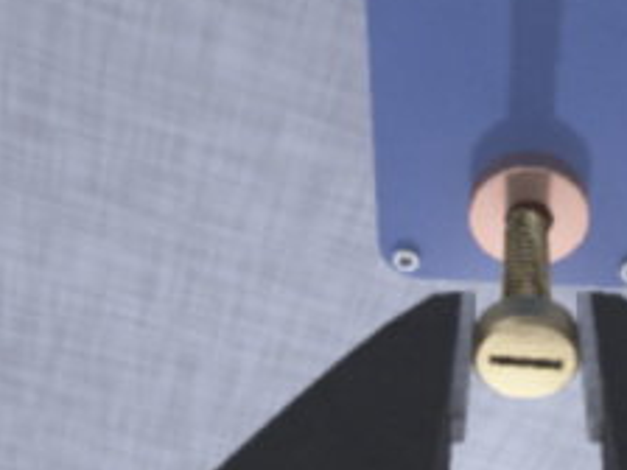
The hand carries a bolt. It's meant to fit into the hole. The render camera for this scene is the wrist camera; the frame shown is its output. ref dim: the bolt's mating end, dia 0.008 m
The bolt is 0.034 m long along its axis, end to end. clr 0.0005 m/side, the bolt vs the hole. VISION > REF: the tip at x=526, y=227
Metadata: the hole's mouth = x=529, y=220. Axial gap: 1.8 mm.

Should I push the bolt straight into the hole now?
No. Swing the bolt's tail end 3 degrees farther from the camera, pivoting on its tip. Then slide it straight in.
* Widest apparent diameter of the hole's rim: 50 px
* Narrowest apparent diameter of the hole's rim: 40 px
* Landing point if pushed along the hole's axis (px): x=526, y=221
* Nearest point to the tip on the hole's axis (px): x=529, y=225
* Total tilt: 3 degrees
